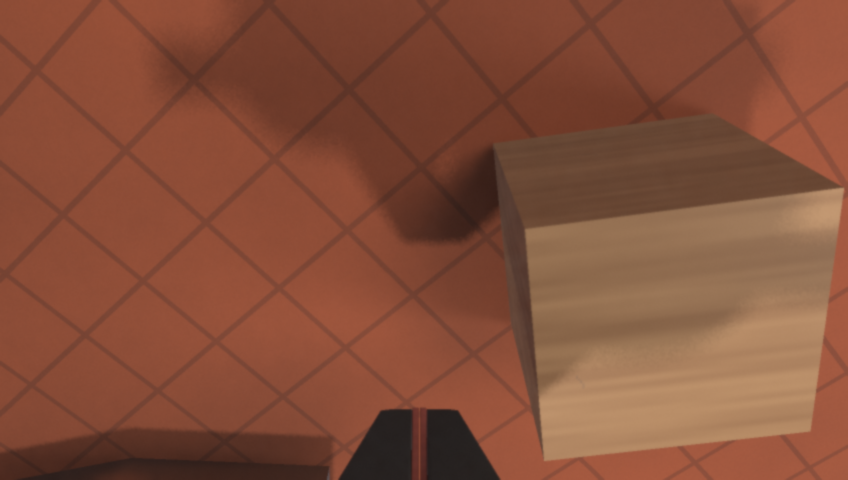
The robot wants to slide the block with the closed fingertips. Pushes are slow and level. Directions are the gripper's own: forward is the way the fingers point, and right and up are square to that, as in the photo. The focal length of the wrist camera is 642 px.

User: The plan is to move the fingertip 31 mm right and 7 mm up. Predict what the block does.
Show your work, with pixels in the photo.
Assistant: The push goes from (419, 418) to (577, 389).
In the photo, it goes mostly right.
The center of mass is at (635, 272). Projected to the push's height, it's at (667, 321).
The push's line passes below the center of mass.
Pushing right, below the center of mass, turns it counterclockwise.
Answer: It slides, and turns counterclockwise by about 15° (seen from above).
